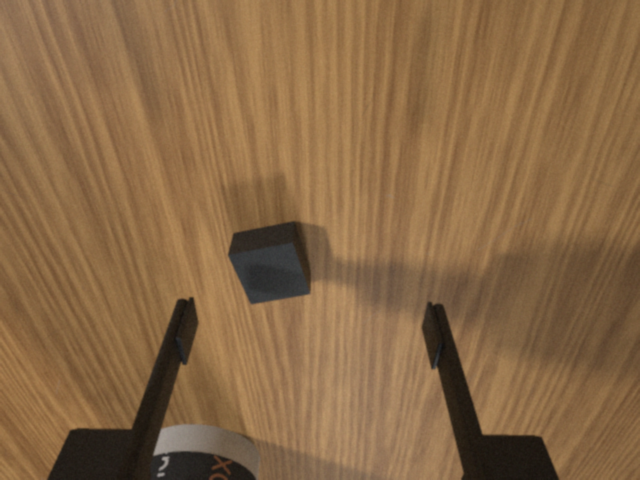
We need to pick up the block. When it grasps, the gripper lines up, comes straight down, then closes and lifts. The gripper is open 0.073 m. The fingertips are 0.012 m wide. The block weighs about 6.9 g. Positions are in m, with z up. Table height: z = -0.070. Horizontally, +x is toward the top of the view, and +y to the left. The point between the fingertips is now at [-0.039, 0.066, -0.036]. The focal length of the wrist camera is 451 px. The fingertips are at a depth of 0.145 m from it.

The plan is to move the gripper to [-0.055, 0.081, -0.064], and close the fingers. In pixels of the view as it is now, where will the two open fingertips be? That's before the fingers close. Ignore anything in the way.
[180, 285] and [367, 289]

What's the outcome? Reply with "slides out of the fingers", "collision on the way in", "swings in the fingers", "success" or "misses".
success

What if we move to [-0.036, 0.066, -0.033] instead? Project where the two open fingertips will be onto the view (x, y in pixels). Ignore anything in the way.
[192, 309] and [427, 314]

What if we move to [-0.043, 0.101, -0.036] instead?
[89, 317] and [314, 322]

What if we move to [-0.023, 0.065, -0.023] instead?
[177, 302] and [443, 308]

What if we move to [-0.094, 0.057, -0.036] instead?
[242, 407] and [428, 410]

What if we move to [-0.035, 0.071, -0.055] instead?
[191, 262] and [400, 266]

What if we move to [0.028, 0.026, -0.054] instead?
[323, 76] and [600, 84]
